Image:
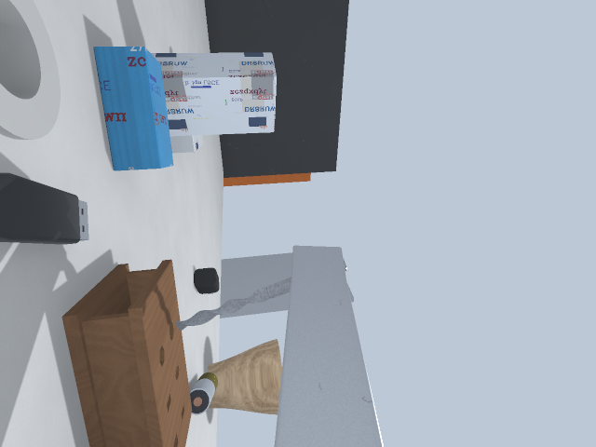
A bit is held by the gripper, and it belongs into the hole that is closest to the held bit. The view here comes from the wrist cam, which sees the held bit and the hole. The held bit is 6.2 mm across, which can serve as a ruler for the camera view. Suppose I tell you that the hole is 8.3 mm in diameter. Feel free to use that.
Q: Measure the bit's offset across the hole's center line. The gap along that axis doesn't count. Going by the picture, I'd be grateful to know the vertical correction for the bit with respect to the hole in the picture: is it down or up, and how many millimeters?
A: Down, 2 mm
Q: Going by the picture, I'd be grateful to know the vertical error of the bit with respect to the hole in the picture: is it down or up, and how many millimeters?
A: Up, 2 mm
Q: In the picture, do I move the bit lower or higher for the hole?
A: Move it lower in the picture.
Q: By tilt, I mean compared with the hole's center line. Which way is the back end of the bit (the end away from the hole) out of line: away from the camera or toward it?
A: Toward it
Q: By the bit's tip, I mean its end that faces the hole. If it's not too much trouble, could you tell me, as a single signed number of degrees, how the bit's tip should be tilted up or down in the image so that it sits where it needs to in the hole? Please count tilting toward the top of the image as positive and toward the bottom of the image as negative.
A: +12.3°
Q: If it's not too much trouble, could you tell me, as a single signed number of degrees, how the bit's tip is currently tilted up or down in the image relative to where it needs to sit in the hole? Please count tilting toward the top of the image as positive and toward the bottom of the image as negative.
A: -12.3°
